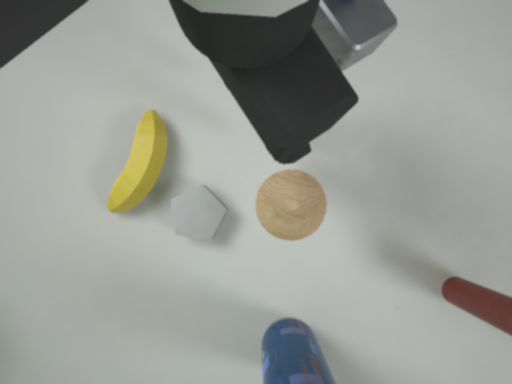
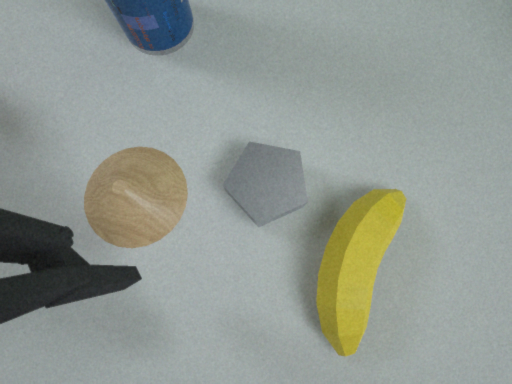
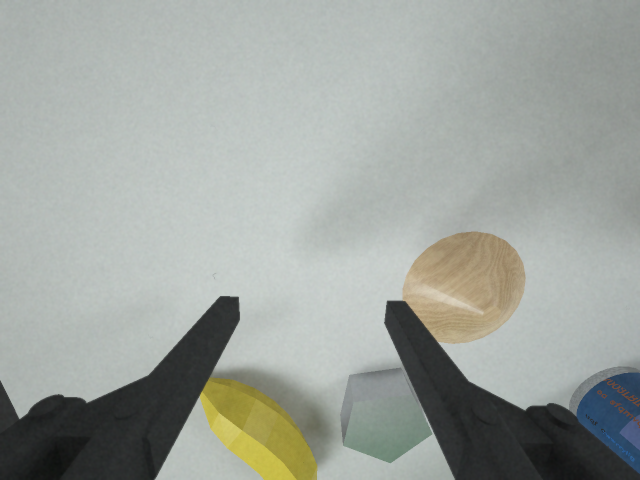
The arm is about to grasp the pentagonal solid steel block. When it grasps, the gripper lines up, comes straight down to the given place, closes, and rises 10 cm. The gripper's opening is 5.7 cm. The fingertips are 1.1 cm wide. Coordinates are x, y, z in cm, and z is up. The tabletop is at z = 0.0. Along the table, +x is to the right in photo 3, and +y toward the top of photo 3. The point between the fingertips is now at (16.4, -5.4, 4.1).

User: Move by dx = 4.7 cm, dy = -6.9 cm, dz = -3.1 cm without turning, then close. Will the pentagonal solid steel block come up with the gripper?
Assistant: Yes.

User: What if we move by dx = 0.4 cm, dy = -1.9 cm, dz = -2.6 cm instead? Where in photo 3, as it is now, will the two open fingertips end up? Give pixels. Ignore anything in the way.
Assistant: (266, 315) and (377, 317)

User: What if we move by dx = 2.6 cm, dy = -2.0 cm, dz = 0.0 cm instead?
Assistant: (308, 351) and (445, 354)
